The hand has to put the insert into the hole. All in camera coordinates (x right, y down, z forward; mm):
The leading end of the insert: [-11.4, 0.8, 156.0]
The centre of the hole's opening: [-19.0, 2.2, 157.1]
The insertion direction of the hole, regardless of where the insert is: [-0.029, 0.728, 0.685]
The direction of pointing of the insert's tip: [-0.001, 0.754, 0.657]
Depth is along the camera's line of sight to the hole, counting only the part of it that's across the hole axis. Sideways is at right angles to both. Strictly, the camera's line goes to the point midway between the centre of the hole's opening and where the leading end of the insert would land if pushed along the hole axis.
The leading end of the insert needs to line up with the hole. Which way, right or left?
Left

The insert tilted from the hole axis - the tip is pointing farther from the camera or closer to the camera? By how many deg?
2 degrees closer

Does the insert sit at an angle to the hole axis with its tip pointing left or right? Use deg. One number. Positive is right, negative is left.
1
